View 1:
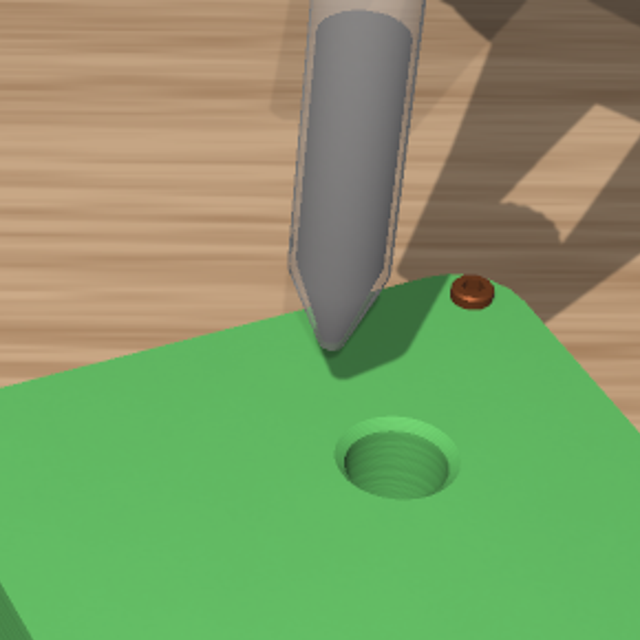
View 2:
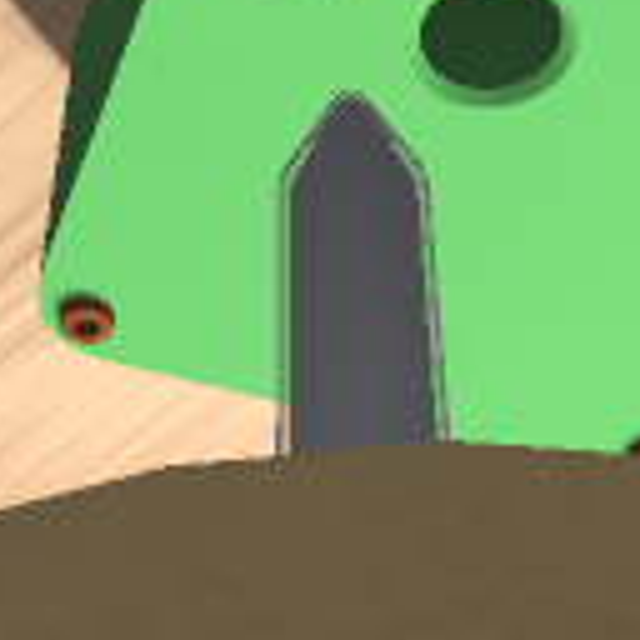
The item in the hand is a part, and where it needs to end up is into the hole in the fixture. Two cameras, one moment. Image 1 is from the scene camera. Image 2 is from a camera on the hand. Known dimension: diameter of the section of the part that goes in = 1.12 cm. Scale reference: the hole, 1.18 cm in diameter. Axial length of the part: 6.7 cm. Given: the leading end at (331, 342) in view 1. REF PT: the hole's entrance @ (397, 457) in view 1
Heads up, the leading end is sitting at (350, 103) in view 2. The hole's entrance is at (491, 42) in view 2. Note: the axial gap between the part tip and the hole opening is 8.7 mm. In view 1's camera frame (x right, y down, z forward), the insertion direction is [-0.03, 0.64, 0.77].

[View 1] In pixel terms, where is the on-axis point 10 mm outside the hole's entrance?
(407, 385)
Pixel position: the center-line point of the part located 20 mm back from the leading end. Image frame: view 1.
(347, 187)
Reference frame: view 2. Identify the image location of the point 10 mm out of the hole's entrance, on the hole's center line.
(501, 121)
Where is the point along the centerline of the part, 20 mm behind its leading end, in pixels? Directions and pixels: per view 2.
(357, 284)
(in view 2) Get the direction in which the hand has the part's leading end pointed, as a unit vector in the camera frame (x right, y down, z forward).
[-0.01, -0.68, 0.74]
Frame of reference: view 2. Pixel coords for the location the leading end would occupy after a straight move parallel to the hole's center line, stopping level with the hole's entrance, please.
(348, 35)
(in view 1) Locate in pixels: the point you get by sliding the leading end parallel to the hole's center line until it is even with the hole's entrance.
(325, 404)
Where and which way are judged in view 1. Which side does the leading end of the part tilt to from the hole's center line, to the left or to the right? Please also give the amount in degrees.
0°
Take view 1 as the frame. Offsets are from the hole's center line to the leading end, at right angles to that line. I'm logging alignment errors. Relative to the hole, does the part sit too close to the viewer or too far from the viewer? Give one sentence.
It sits too far from the viewer.
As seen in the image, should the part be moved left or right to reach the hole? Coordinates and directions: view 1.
Right
